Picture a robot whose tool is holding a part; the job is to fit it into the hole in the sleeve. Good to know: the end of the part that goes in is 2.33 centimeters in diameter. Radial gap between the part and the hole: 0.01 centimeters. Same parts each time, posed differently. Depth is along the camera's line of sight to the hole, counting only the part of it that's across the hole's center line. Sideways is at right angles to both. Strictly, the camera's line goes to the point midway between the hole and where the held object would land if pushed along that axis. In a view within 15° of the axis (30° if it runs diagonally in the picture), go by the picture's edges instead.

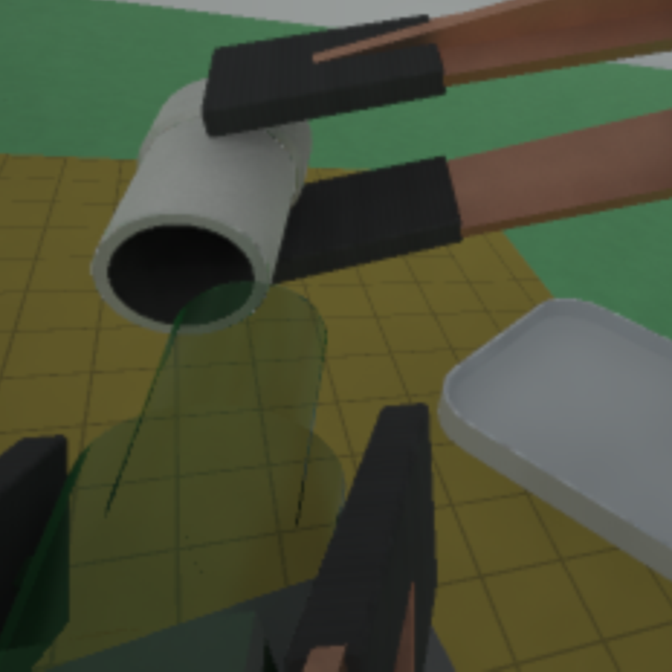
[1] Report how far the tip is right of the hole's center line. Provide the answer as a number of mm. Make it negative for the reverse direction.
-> 13
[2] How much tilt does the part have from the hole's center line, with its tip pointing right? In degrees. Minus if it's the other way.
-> 0
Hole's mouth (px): (182, 276)

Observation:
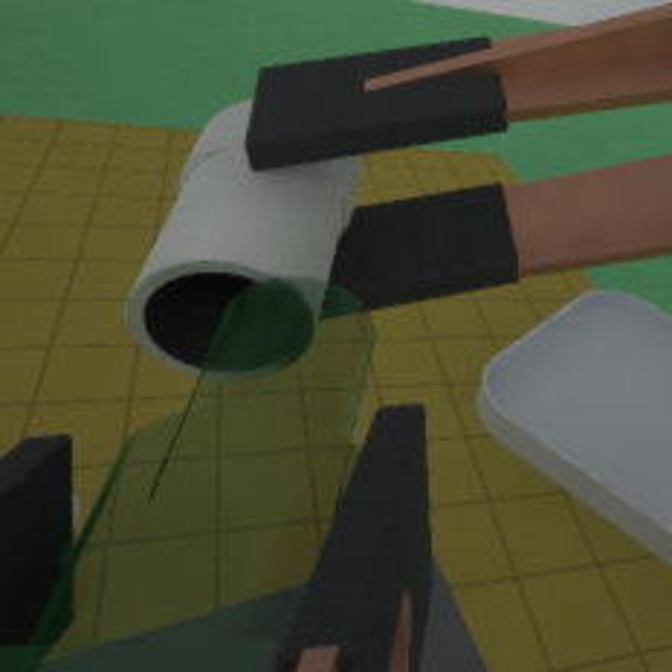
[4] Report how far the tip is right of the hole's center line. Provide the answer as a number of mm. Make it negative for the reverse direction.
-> 12
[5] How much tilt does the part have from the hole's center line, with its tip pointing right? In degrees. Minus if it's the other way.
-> 3
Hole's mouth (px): (221, 324)

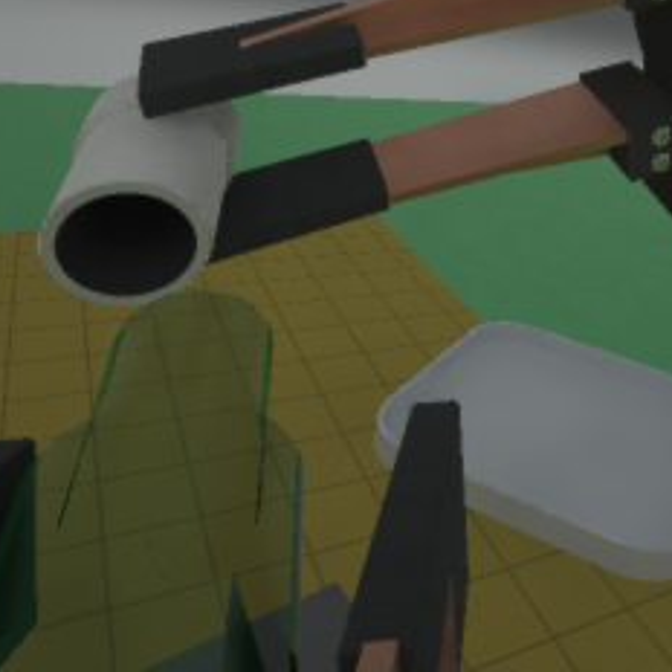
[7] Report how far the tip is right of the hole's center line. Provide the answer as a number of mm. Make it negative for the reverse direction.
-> 15
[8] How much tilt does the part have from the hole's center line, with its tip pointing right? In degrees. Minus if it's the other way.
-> 0
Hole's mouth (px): (127, 246)

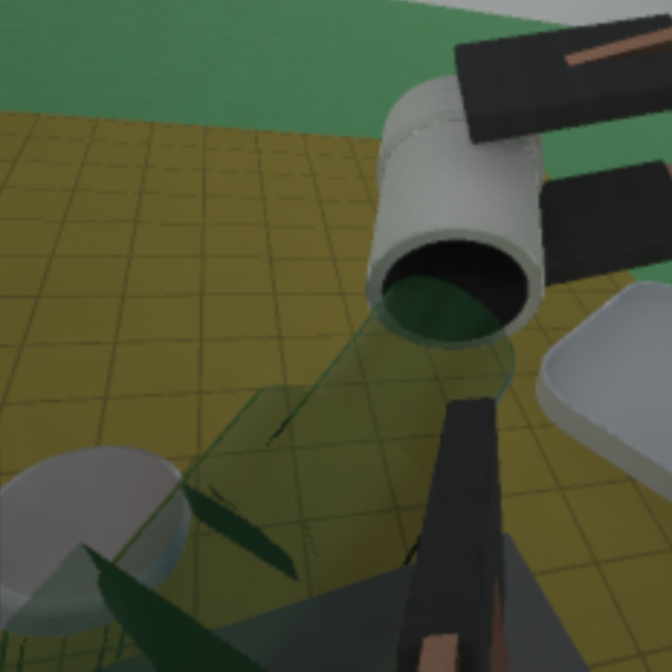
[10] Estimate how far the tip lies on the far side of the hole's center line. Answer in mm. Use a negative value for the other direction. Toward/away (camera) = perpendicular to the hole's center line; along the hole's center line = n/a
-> 2
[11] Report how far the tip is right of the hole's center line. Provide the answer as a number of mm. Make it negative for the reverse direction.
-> 0
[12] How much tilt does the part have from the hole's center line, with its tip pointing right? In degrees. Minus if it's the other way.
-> 30
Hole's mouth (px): (455, 292)

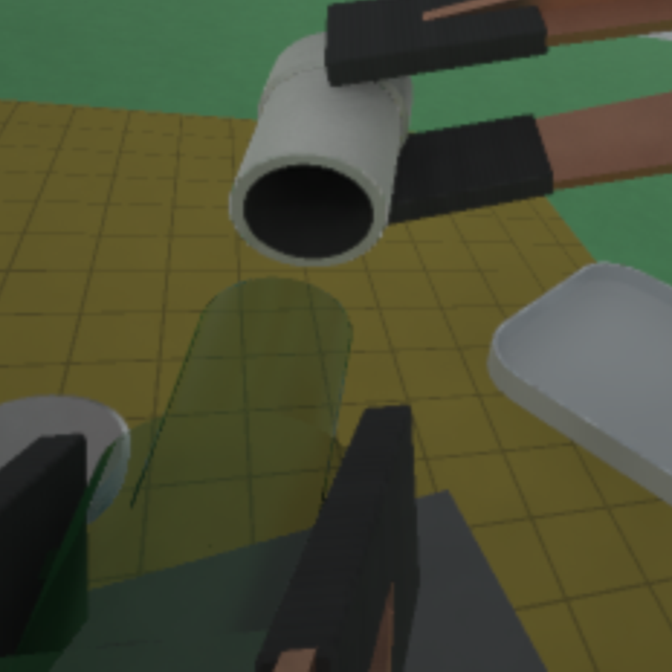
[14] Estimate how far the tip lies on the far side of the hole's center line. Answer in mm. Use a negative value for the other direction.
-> 0
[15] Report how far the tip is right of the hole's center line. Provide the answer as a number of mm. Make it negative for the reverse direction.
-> 0
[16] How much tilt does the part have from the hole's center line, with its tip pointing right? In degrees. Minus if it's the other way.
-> 0
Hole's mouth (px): (309, 213)

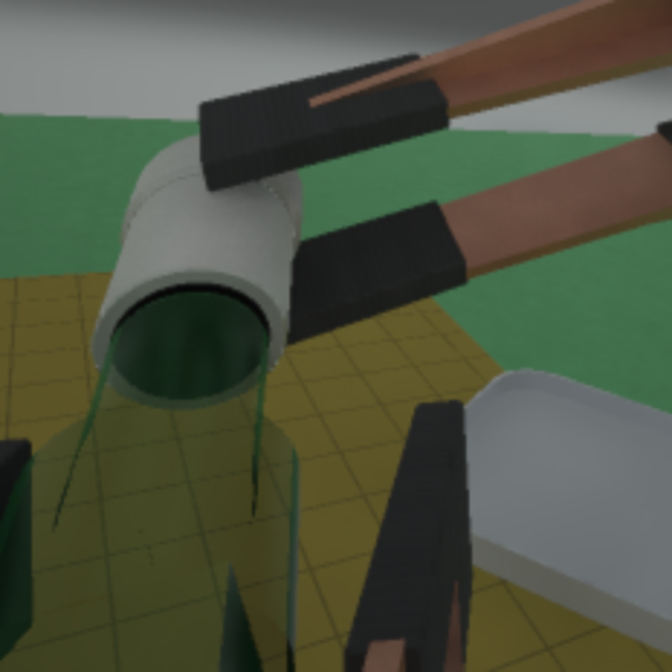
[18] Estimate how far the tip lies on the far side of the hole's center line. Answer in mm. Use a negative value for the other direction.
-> 0
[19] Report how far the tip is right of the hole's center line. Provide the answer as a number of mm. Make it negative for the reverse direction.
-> 0
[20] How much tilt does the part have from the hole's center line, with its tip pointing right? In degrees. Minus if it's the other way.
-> 0
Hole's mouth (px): (192, 342)

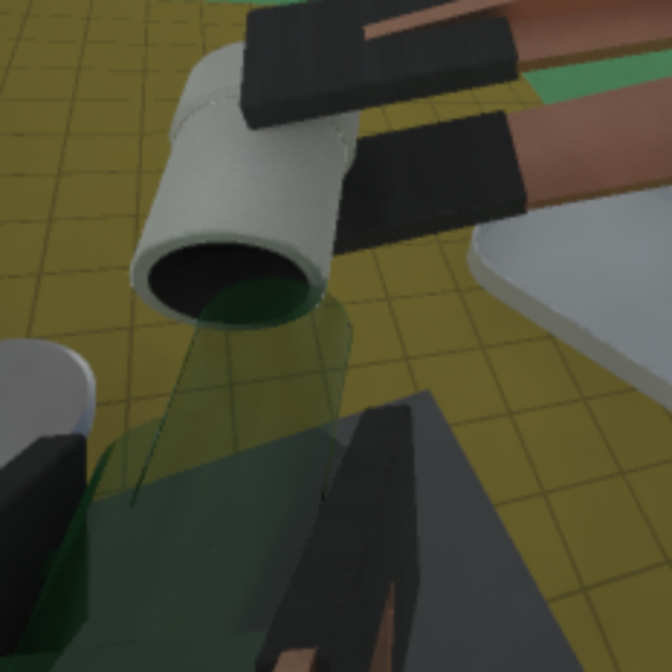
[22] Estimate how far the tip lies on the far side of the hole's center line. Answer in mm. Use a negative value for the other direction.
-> 6
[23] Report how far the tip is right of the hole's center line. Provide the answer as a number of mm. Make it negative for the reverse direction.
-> 8
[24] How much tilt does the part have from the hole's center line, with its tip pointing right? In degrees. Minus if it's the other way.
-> 4
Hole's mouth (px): (230, 285)
